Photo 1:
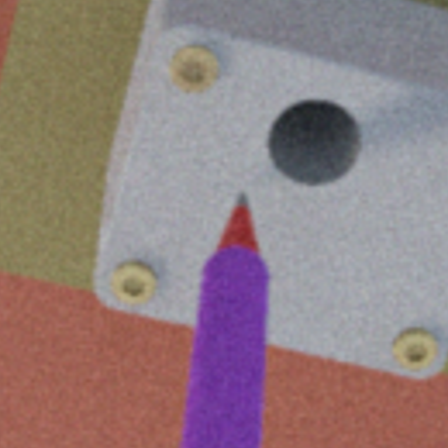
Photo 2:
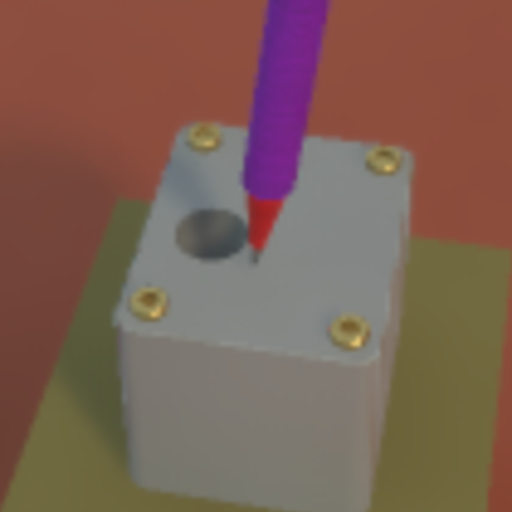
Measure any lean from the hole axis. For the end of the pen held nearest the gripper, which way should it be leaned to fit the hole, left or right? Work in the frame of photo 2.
left

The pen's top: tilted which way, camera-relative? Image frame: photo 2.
Toward the camera.

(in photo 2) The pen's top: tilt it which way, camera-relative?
Away from the camera.

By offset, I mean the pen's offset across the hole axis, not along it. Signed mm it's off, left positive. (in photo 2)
-7 mm

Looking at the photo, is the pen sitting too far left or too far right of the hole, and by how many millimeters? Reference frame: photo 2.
Too far right, 7 mm

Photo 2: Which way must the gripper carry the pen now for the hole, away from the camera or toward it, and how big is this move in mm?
Away from the camera, 10 mm.
